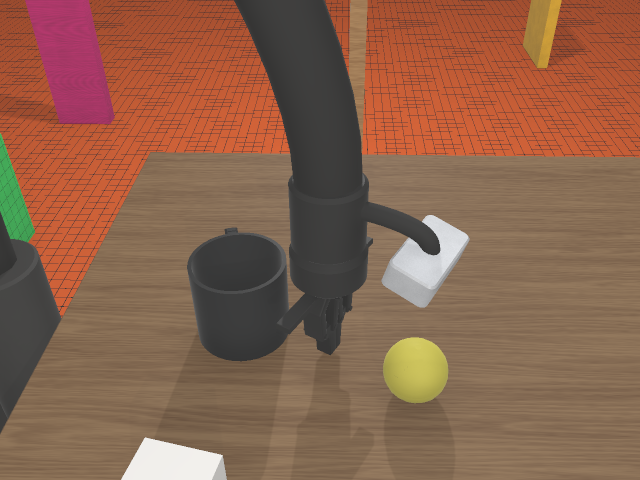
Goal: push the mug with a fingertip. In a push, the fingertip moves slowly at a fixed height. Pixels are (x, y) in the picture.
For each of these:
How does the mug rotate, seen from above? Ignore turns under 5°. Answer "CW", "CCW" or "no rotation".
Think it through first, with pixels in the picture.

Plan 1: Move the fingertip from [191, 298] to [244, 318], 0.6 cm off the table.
Center of mass: [240, 297]
The line of the push goes through the center of mass.
That leaves almost no lever to turn it.
Answer: no rotation
